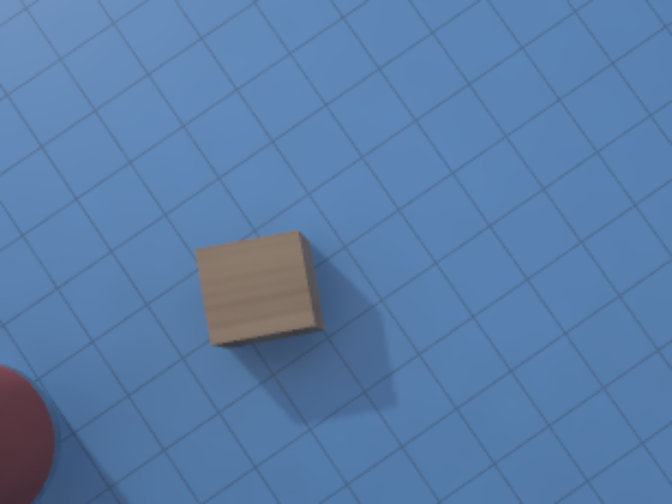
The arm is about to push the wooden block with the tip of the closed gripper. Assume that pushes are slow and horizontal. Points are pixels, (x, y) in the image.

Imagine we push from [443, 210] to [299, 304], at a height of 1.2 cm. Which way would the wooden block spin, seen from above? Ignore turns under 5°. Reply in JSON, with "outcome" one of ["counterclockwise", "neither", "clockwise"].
{"outcome": "clockwise"}

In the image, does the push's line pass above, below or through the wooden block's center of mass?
Below it
